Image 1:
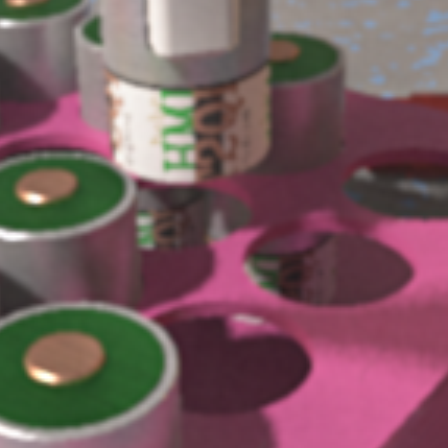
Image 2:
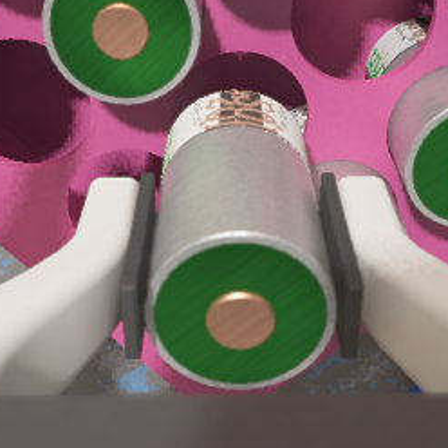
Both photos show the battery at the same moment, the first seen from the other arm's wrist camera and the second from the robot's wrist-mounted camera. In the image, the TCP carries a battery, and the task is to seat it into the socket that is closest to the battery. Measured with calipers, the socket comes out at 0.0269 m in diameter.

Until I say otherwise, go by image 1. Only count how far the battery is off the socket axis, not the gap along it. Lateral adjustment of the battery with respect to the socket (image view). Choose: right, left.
Left
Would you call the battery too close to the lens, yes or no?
Yes
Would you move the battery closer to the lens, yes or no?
No
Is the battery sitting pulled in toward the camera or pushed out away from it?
Pulled in toward the camera, 1 mm.
